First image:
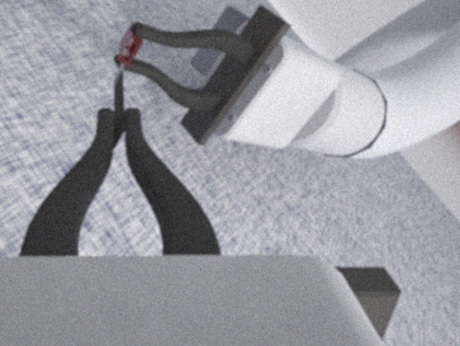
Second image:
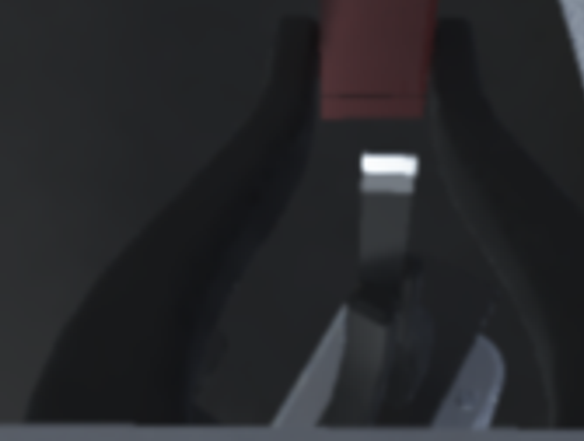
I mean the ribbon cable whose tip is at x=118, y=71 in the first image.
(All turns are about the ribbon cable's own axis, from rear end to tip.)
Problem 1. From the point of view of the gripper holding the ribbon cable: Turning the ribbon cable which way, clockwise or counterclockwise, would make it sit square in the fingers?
Counterclockwise
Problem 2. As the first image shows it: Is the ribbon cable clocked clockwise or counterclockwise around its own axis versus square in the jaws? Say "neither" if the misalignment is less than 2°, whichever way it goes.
Clockwise
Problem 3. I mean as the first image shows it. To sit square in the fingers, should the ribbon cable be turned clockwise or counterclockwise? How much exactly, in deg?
Counterclockwise, 26.6°
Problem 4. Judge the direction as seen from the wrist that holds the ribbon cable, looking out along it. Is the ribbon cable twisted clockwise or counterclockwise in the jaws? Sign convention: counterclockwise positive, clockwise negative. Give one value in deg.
-26.6
